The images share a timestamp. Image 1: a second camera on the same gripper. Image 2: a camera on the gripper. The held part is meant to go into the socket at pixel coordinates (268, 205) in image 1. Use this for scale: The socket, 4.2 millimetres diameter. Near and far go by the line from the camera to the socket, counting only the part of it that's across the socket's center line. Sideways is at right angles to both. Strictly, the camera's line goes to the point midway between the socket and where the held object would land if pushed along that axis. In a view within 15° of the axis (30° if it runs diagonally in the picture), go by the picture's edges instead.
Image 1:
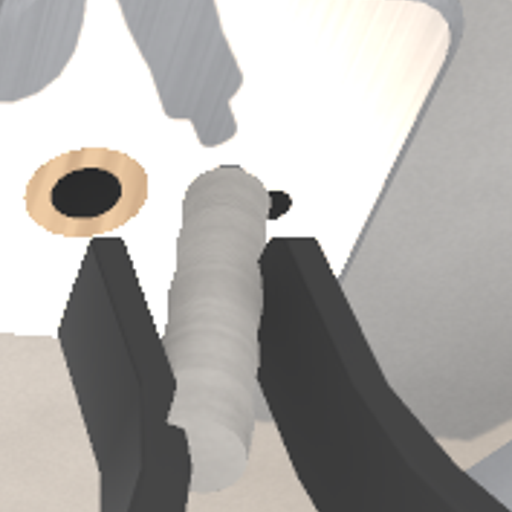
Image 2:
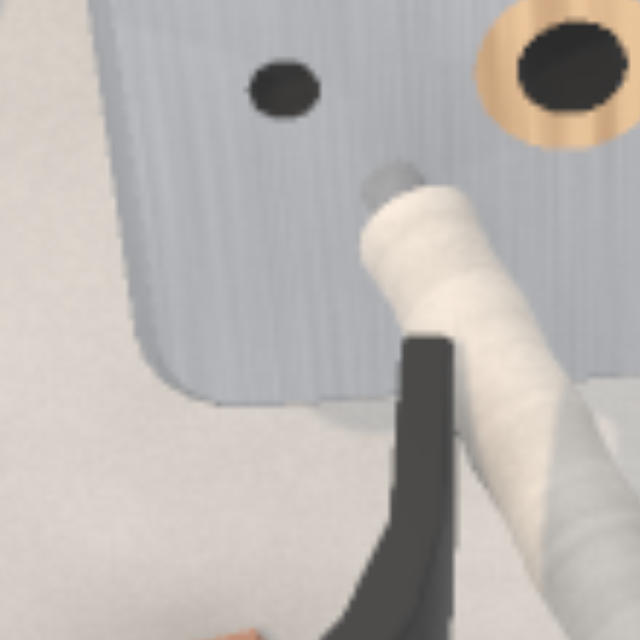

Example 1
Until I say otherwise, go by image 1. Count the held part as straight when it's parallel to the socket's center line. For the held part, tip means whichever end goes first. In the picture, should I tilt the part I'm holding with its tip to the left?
Yes

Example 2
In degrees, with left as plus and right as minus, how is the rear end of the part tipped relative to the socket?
+10°

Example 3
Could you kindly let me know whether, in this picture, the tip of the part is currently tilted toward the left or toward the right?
The tip is tilted toward the right.

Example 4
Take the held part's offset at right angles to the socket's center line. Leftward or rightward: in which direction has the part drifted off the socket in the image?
Leftward

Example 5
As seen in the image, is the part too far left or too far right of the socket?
Too far left

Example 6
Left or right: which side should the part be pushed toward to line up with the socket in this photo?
right

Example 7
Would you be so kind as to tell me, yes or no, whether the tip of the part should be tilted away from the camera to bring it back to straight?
No

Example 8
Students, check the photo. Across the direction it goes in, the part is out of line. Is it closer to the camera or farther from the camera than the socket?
Closer

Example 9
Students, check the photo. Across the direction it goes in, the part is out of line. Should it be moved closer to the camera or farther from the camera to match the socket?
Farther
